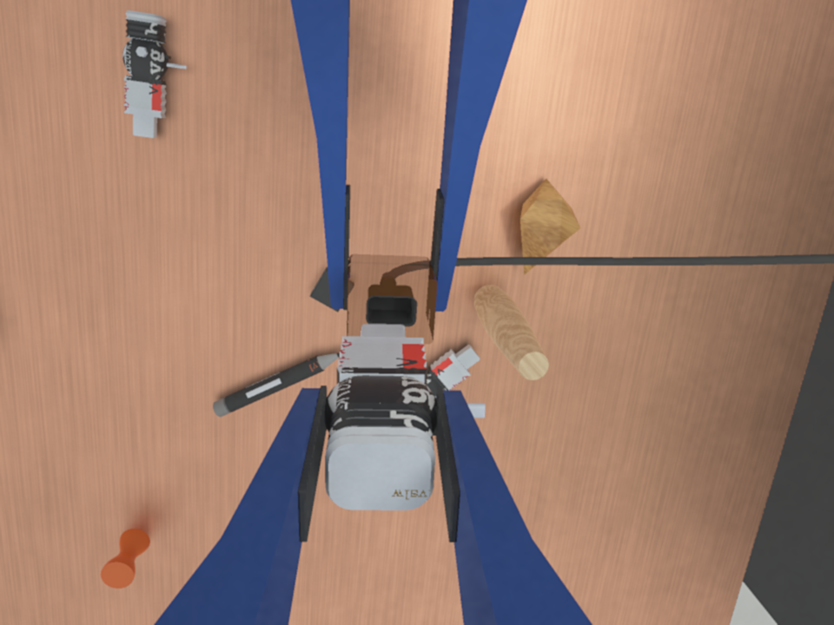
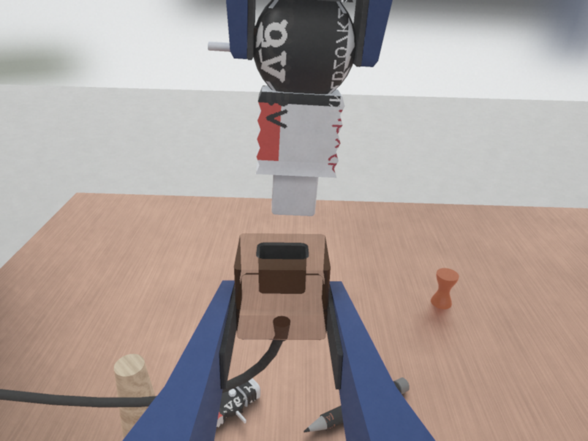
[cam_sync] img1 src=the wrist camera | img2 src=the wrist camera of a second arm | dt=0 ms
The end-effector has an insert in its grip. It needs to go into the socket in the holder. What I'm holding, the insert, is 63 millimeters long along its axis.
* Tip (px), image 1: (383,334)
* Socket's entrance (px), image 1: (391,311)
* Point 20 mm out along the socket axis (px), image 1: (395,340)
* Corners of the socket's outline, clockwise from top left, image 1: (368,297), (415,298), (413,325), (367,323)
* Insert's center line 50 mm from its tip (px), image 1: (380,436)
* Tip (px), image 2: (292,210)
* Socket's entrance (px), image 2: (282,250)
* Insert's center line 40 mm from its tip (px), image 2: (304,50)
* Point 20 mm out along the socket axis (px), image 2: (283,181)
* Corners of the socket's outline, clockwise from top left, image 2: (259,243), (305,243), (307,258), (257,257)
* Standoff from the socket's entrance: 10.8 mm
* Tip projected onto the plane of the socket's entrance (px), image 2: (292,246)
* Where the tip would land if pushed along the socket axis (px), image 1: (381,319)
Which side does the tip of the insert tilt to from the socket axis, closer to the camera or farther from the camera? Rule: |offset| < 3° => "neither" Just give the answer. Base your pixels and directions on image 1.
neither
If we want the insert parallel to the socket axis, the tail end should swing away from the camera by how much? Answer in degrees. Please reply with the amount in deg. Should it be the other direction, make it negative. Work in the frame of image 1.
+1
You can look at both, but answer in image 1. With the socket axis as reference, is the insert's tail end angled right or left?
Left
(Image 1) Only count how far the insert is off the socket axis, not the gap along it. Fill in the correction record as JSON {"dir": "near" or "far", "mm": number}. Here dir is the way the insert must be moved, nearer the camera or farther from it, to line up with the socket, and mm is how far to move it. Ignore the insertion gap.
{"dir": "near", "mm": 2.1}
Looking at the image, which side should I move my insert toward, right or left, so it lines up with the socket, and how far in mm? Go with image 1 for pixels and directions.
Right, 2.9 mm
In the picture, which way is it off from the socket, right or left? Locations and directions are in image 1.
left
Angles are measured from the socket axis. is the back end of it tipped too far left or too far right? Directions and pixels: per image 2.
right
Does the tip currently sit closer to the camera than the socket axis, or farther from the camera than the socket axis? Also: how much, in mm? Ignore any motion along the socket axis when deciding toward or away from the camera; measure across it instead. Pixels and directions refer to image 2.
Farther, 2.5 mm
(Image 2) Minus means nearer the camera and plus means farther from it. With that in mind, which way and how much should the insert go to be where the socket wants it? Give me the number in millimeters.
-2.5 mm
